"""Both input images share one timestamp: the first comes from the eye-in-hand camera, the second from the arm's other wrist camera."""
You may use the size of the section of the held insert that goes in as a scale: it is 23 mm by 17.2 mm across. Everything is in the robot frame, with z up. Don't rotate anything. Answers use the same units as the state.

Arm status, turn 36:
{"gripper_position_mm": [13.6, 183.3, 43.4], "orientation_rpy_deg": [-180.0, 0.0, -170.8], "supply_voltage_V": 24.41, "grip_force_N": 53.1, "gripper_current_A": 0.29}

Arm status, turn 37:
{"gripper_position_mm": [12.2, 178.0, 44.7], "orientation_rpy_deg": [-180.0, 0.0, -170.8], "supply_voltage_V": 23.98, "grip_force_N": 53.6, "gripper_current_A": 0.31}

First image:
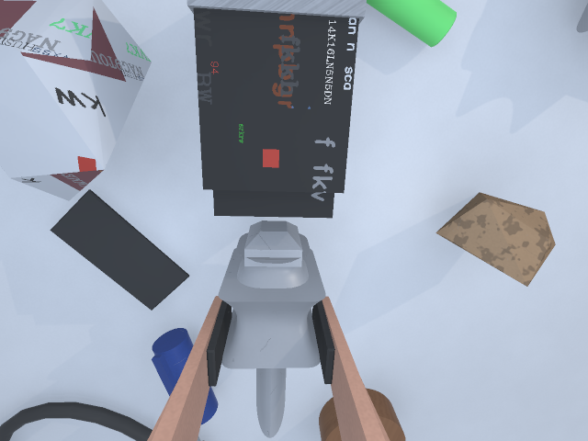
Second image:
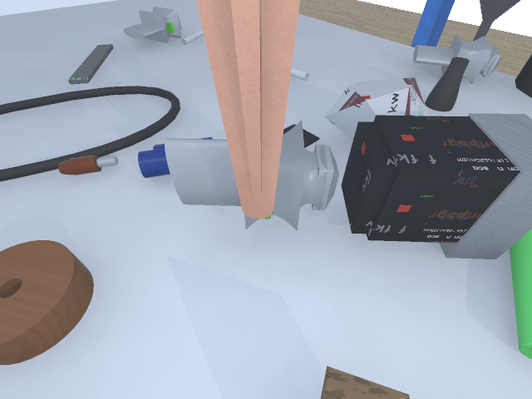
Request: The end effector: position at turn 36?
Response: [13.6, 183.3, 43.4]
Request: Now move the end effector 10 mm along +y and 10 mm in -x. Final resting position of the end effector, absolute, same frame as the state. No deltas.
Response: [2.2, 188.0, 44.7]
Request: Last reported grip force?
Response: 53.6 N
